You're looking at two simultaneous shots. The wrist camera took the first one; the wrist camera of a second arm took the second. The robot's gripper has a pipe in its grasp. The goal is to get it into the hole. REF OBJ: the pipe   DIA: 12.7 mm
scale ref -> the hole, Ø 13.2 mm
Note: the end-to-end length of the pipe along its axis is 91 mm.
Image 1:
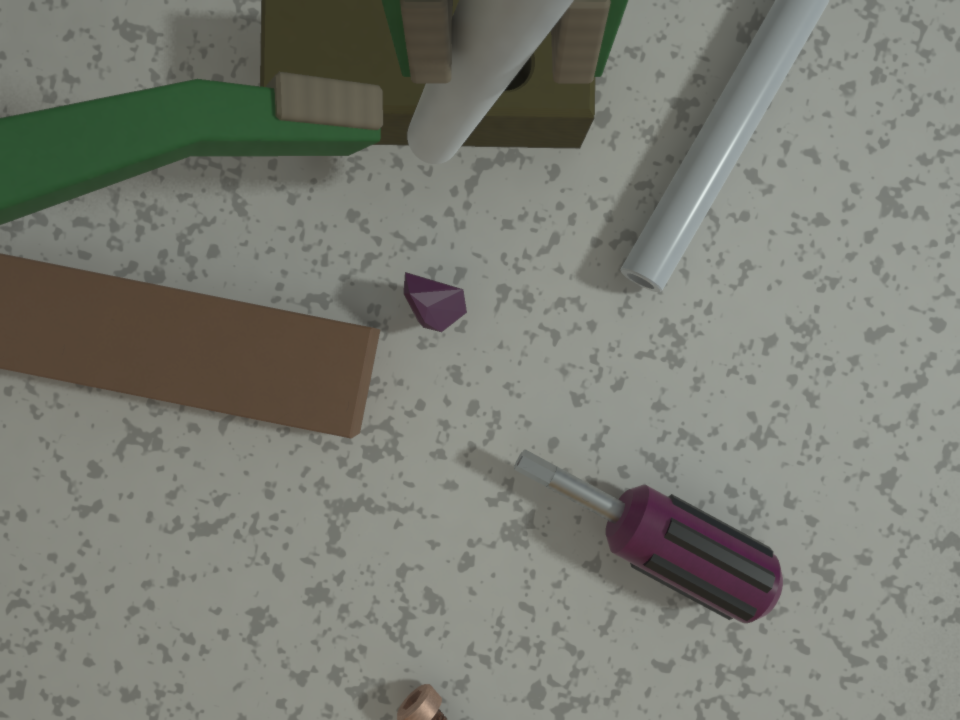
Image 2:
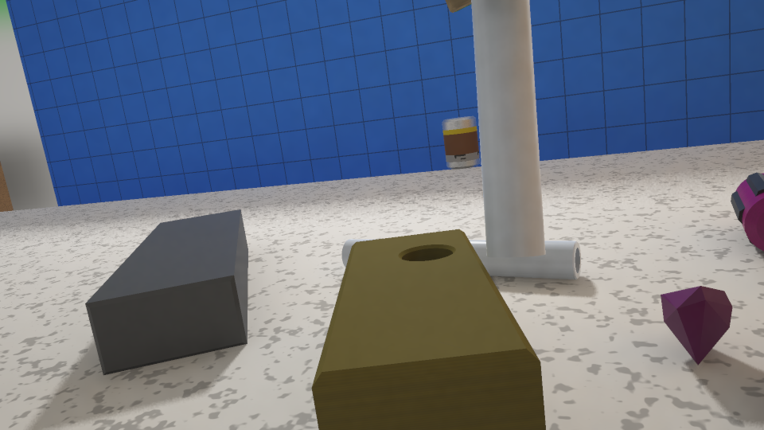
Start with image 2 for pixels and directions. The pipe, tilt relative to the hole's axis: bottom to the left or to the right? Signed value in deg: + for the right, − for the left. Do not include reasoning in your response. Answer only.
-2
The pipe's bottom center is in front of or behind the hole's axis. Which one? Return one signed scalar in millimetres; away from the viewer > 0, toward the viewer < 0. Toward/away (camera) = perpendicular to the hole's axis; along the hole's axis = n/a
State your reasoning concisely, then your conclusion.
Image 2: bottom at (515, 255), hole at (426, 252)
Image 1: bottom at (433, 137), hole at (504, 62)
Let g be the gap along the axis, d the offset away from image 2's camera, and s the offset to the right in image 2
s ≈ 20.8 mm
In image 2 it looks -2.9 mm out along the axis: 0.96 g + 0.27 d - 0.02 s = -2.9
In image 1 it looks -15.8 mm across the axis (right is positive): 1.0 d - 0.06 s = -15.8
Solving: g = 1.5 mm, d = -14.6 mm
Final answer: -14.6
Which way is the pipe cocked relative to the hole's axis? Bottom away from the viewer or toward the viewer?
toward
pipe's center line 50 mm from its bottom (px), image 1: (475, 64)
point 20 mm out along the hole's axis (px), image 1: (507, 21)
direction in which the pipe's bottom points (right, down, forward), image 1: [-0.21, -0.08, 0.97]
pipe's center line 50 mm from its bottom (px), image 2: (502, 33)
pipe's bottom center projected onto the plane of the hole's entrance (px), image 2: (516, 262)
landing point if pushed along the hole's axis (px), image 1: (434, 139)
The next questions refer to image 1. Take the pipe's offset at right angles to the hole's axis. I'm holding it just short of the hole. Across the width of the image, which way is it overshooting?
To the left.
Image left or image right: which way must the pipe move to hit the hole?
Image right
